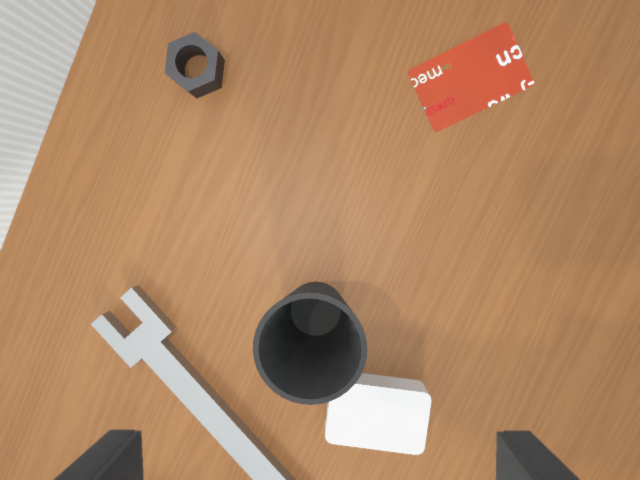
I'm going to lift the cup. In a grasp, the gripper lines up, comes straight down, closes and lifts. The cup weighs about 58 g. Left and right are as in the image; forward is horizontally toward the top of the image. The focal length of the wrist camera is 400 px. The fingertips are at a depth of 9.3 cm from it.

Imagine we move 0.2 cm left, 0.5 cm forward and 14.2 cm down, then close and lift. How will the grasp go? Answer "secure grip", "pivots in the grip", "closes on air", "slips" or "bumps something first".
closes on air

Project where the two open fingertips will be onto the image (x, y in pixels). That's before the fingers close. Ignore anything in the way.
[252, 305] and [391, 304]

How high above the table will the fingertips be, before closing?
9.8 cm

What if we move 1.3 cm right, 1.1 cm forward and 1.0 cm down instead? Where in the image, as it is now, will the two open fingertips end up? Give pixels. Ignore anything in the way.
[211, 404] and [535, 405]

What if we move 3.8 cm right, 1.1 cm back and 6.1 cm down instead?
[315, 396] and [530, 396]

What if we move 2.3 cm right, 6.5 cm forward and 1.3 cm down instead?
[250, 194] and [576, 189]
